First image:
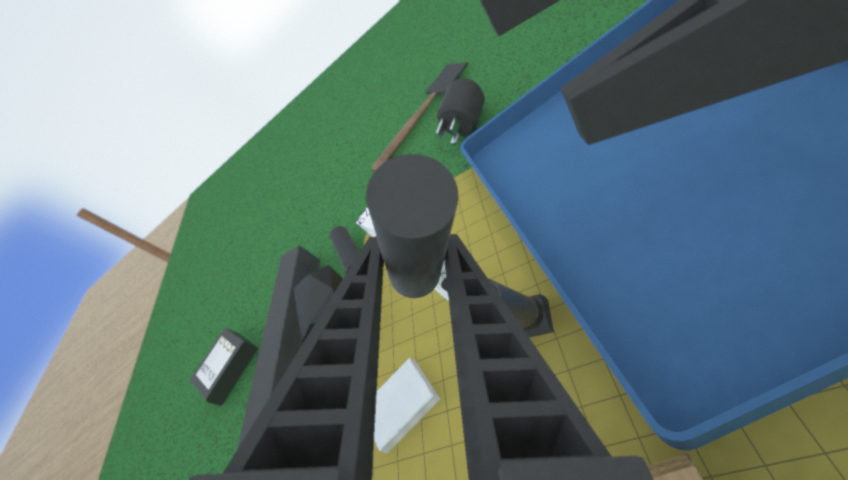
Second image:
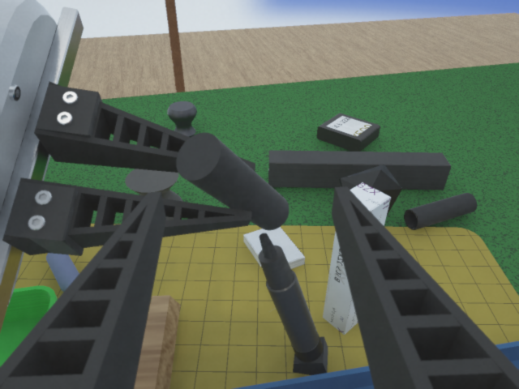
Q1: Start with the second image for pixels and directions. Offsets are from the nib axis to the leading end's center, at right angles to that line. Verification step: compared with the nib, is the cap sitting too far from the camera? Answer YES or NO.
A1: YES

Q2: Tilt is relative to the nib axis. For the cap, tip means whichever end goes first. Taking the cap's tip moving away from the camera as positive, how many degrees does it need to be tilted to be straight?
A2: -30°

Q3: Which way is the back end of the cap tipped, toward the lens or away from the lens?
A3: Toward the lens

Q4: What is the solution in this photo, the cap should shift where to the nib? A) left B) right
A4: A

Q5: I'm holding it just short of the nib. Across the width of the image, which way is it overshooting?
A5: To the right.

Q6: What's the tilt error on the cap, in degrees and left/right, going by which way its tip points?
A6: 16° right

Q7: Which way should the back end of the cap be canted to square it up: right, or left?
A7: It should be canted right.
